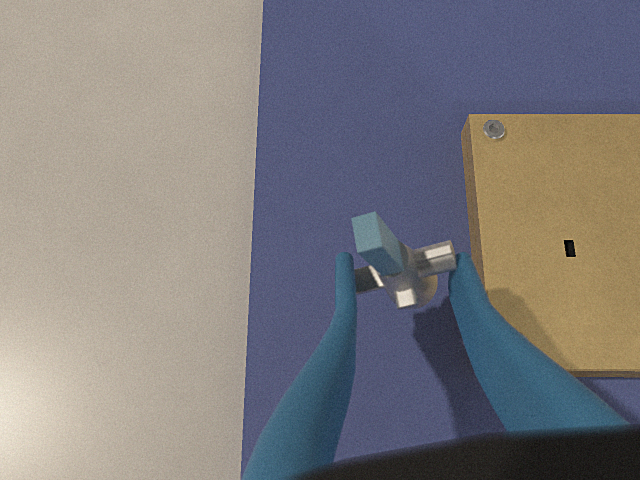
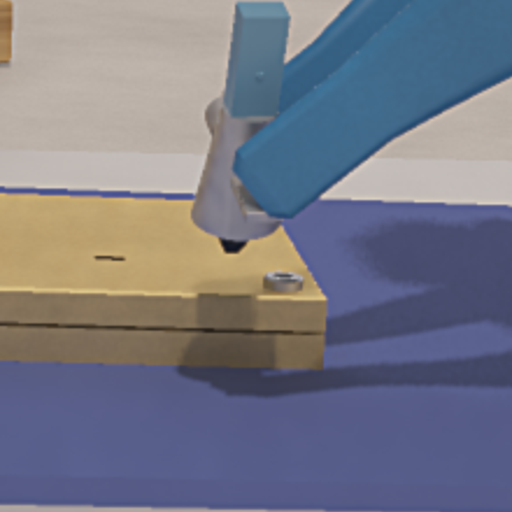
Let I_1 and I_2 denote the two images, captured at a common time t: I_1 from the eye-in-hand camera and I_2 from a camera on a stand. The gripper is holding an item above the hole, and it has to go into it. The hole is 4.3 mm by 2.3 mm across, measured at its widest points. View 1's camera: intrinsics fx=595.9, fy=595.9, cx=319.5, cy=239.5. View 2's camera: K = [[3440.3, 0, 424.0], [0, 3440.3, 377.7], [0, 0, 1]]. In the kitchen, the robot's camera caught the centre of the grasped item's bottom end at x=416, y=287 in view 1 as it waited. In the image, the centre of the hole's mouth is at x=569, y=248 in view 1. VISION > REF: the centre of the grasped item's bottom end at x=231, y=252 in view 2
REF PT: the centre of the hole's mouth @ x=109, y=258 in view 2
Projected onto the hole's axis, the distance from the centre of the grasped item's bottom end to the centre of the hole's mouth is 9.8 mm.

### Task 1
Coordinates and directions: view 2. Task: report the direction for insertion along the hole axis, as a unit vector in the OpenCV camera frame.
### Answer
[-0.07, 0.97, 0.24]

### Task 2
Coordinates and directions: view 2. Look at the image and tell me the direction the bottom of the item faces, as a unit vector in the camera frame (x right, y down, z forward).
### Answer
[-0.14, 0.81, 0.56]

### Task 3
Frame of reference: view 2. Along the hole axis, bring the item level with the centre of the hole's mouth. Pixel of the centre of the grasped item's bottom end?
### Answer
x=226, y=324

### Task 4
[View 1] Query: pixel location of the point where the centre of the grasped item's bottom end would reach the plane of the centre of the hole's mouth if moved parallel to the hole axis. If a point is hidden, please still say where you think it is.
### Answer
x=410, y=299

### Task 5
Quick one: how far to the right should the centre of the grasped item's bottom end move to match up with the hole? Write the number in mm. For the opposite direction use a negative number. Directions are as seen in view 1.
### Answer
37.9

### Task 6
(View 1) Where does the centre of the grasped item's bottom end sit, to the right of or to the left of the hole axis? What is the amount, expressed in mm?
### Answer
left, 37.9 mm

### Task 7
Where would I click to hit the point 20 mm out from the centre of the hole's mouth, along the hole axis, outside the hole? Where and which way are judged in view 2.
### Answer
x=116, y=119

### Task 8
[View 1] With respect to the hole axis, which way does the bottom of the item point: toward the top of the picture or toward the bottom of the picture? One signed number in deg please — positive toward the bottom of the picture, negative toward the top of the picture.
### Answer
-1

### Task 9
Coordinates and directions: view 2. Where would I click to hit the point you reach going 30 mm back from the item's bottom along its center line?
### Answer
x=257, y=53

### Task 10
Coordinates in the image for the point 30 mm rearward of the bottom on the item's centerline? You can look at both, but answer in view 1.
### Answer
x=377, y=244

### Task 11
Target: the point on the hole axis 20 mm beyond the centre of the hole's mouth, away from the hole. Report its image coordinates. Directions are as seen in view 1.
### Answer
x=607, y=215

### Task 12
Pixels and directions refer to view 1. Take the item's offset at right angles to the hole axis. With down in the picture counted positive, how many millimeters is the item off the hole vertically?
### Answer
12.1 mm

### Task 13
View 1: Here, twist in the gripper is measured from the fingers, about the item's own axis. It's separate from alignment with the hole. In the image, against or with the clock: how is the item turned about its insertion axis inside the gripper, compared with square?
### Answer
against the clock

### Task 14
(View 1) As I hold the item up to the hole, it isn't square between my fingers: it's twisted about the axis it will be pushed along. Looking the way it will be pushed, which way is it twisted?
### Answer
Counterclockwise

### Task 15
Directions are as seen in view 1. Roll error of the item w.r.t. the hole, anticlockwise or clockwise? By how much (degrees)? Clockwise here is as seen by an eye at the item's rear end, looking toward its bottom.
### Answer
anticlockwise, 9°
